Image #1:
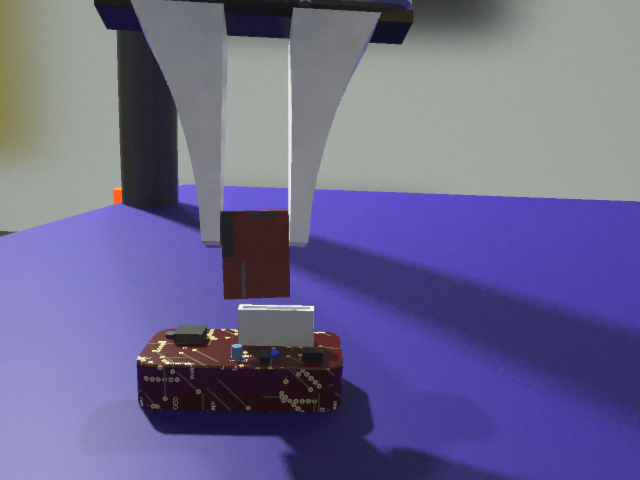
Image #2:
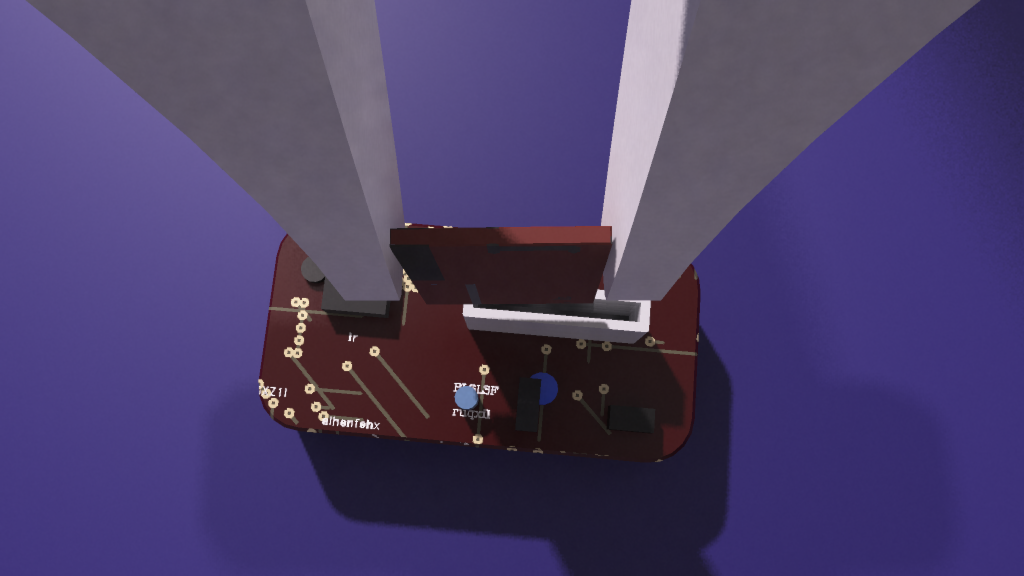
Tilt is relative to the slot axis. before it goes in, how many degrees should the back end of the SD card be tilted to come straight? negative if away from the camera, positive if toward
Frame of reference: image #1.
+2°
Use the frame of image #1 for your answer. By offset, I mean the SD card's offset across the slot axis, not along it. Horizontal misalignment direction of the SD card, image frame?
left
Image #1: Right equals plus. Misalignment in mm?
-7.0 mm
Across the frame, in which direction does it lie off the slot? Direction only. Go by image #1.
left
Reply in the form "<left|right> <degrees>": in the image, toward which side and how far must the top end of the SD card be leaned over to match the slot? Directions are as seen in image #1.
right 2
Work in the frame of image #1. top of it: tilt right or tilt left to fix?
right
